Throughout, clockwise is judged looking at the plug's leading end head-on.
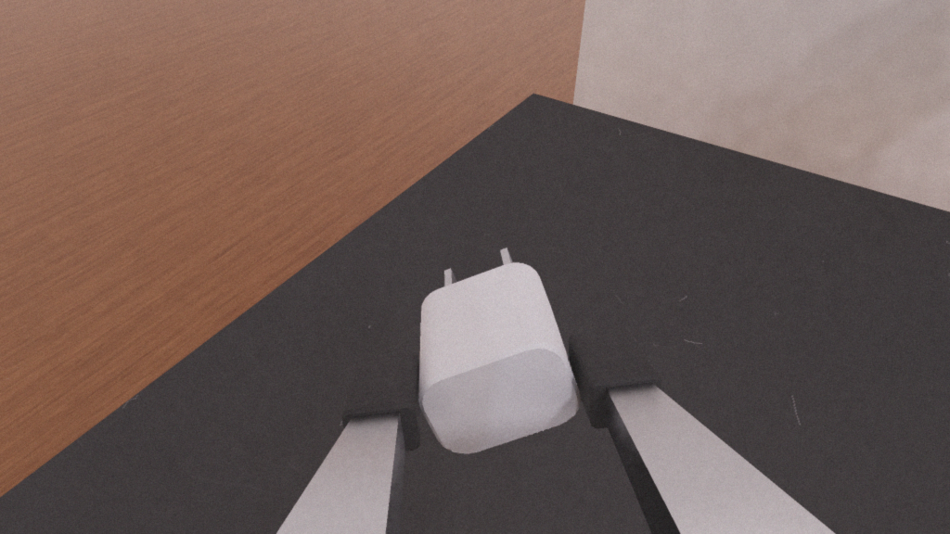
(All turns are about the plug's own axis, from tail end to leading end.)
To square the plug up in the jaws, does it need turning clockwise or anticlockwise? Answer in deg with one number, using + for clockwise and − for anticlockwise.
-16
